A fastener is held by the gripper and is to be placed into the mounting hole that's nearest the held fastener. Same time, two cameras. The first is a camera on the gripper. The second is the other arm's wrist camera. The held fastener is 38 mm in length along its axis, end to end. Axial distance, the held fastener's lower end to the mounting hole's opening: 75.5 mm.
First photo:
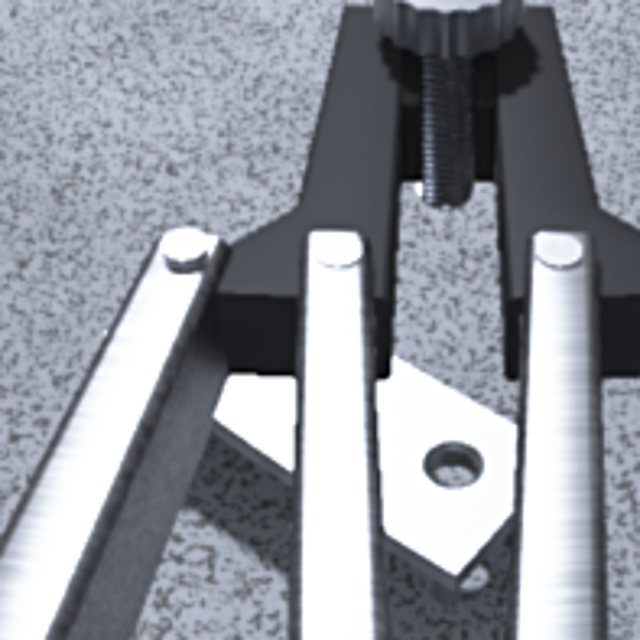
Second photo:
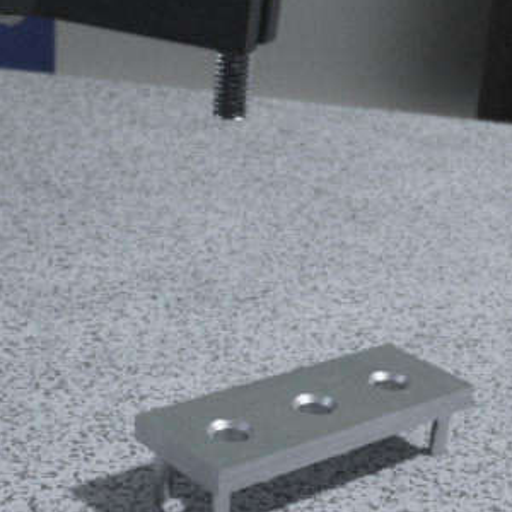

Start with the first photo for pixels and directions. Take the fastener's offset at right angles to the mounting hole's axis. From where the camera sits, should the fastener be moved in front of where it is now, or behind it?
behind
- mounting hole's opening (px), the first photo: (453, 464)
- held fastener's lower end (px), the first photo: (446, 193)
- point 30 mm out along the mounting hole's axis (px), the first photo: (455, 365)
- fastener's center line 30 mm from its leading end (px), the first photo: (448, 21)
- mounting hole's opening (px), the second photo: (230, 430)
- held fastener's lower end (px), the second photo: (229, 116)
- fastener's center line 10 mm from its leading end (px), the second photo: (232, 70)
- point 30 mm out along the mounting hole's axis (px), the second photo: (238, 316)
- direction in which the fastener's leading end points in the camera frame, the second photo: [-0.10, 0.91, 0.41]
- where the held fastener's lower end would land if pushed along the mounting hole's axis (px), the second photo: (210, 423)
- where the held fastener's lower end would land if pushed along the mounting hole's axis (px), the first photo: (441, 488)

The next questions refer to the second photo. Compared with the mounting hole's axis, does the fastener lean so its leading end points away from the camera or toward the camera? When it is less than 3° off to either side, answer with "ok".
ok
